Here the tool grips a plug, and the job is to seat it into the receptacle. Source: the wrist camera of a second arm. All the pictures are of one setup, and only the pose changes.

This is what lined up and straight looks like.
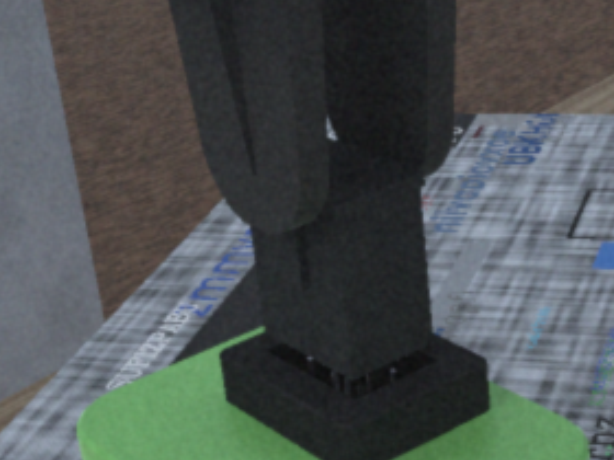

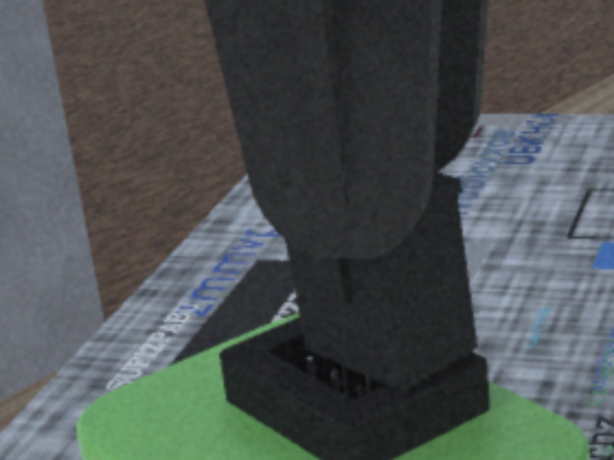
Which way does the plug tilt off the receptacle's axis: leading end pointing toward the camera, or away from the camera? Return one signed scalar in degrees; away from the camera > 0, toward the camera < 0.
0
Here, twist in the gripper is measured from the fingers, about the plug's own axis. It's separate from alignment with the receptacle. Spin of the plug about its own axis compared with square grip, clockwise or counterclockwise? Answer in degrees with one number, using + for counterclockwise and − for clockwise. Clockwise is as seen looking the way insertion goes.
-32
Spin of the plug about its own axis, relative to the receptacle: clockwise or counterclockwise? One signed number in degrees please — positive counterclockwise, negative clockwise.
3
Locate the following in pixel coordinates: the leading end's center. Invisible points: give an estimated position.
x=390, y=349

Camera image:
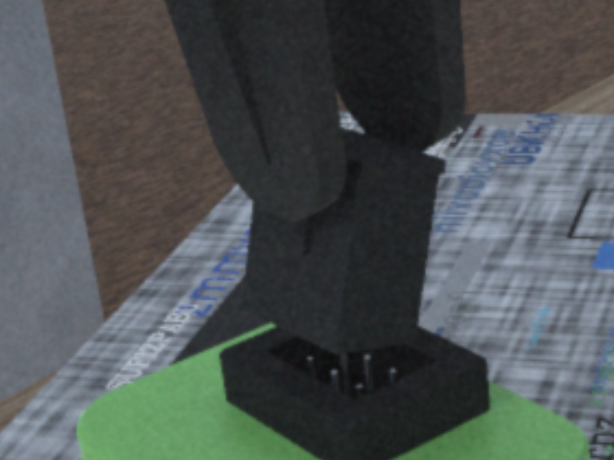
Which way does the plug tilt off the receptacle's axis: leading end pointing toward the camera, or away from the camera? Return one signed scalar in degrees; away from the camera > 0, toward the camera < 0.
-10
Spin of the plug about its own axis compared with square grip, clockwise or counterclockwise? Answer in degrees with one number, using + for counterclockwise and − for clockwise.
0
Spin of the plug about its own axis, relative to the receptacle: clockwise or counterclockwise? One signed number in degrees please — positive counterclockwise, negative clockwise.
3
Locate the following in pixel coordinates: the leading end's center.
x=327, y=326

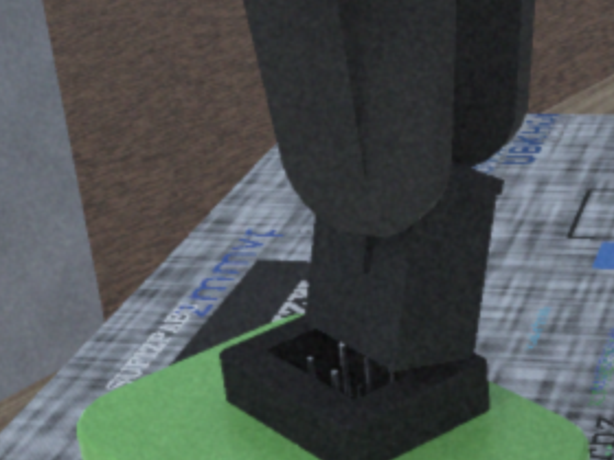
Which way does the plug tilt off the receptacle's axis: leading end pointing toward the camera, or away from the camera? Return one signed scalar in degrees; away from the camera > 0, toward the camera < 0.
-7
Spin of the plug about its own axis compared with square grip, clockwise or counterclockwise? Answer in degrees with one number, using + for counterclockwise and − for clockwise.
-24
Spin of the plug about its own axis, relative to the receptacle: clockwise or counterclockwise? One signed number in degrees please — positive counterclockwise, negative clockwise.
0
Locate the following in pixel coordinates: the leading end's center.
x=387, y=340

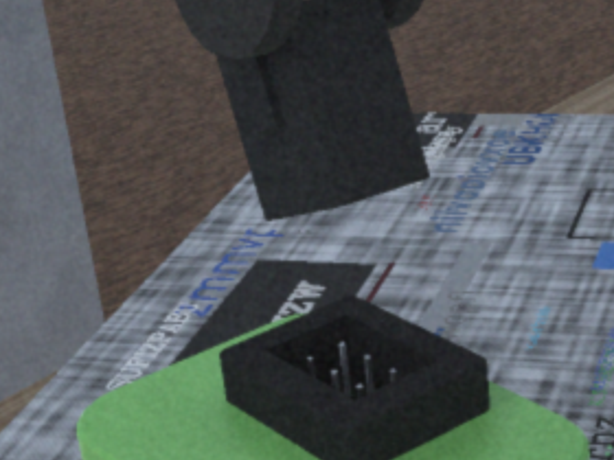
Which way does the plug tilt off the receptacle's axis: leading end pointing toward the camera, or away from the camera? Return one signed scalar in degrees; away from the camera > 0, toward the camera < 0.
-19
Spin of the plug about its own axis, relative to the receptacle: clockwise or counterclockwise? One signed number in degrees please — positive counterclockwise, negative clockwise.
-3
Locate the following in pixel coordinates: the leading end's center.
x=346, y=200

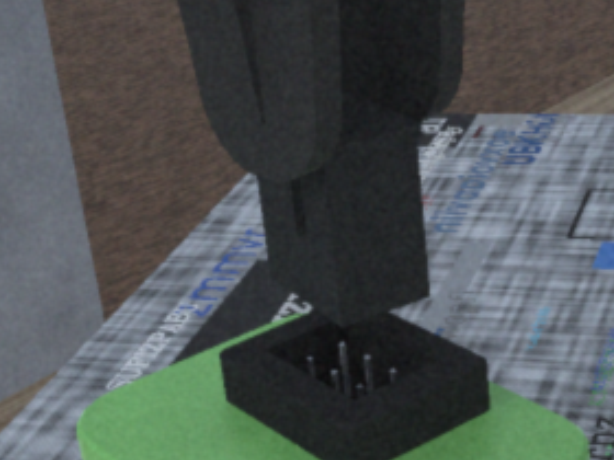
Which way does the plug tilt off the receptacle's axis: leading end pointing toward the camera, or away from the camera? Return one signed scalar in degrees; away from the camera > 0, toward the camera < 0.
0
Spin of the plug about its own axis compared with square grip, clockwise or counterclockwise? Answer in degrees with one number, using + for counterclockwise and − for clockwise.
-14
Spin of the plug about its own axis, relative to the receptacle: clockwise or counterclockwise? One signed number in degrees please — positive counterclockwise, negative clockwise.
-7
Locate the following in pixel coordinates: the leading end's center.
x=348, y=288

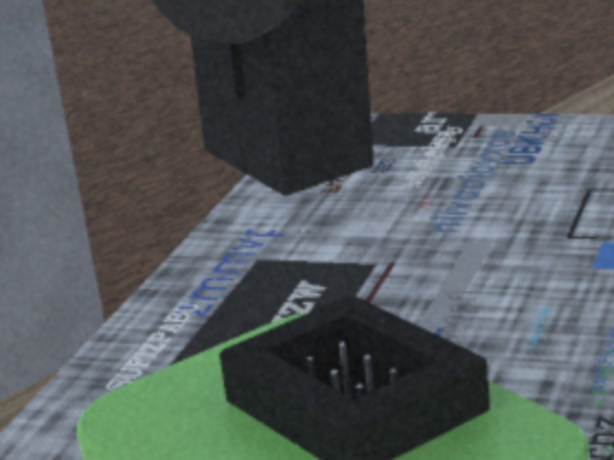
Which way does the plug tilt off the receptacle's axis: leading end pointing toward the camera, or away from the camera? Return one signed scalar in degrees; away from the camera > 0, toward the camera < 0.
3
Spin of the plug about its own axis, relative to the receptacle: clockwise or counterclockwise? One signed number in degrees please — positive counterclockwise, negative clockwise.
-3
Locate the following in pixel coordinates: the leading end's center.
x=287, y=159

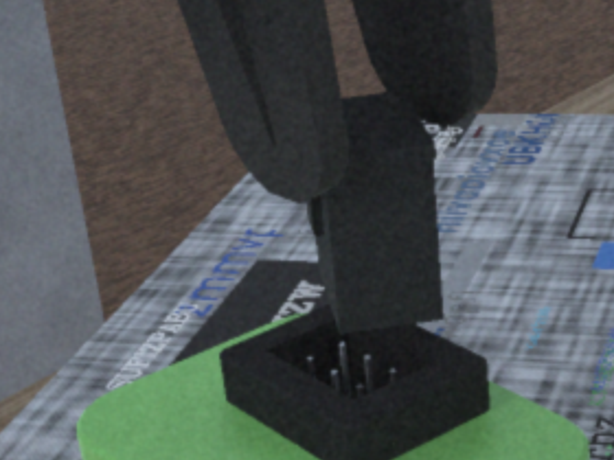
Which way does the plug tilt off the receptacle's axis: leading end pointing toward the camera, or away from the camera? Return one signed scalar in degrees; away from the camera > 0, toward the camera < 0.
1
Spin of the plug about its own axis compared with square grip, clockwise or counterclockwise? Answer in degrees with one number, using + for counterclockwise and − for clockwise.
-29
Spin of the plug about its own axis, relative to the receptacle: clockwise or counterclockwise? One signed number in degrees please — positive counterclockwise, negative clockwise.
-29
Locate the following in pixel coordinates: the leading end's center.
x=379, y=295
